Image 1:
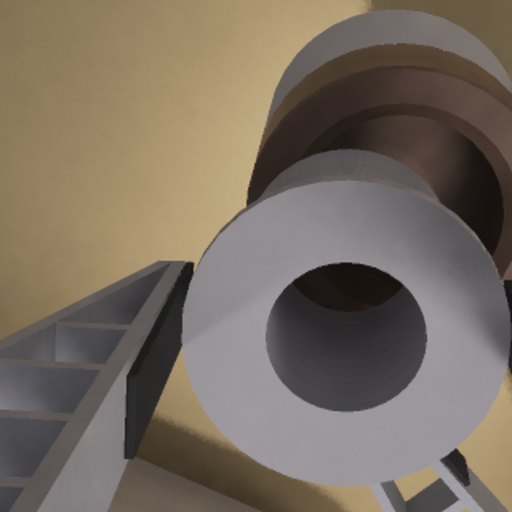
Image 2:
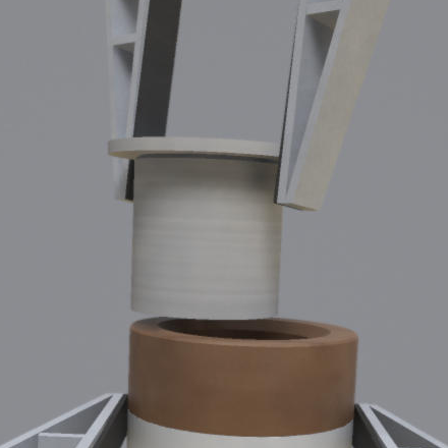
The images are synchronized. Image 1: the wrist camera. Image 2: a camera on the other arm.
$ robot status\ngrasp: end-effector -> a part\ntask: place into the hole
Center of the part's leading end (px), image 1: [348, 248]
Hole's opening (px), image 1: [401, 219]
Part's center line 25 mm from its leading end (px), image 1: [346, 326]
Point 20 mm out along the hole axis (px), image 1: [406, 275]
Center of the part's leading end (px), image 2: [204, 310]
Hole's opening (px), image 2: [244, 327]
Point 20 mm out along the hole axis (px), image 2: [249, 211]
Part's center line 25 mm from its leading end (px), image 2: [209, 166]
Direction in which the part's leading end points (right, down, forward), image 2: [-0.04, 0.99, 0.13]
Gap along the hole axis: 2.4 mm
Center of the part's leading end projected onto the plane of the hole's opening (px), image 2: [203, 324]
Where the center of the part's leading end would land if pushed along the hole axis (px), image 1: [349, 242]
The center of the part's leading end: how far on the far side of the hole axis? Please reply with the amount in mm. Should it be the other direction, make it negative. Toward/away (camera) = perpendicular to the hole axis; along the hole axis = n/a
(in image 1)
+2.8
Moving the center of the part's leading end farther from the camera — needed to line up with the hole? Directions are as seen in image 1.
No
